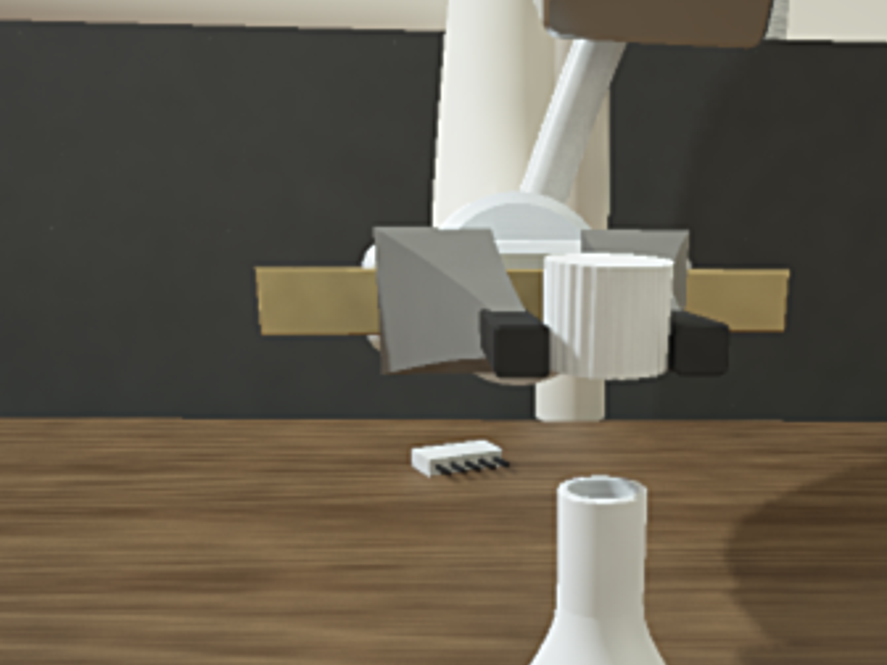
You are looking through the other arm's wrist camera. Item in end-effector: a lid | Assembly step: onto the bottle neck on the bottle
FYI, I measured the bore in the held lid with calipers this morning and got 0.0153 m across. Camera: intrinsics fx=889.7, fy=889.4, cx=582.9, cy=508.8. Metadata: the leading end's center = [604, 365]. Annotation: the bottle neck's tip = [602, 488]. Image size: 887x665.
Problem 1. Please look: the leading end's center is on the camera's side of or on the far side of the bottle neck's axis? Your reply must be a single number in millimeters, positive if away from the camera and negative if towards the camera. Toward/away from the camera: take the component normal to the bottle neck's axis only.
0
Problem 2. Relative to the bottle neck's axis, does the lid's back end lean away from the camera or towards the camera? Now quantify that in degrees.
towards, 3°
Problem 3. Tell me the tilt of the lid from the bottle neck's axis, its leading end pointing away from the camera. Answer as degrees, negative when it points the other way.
3
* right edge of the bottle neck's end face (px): [647, 489]
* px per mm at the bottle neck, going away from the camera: 1.8
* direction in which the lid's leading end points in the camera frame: [-0.04, 0.93, 0.36]
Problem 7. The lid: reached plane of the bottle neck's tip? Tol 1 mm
no
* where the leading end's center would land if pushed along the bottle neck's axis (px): [601, 487]
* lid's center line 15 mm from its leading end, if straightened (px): [606, 263]
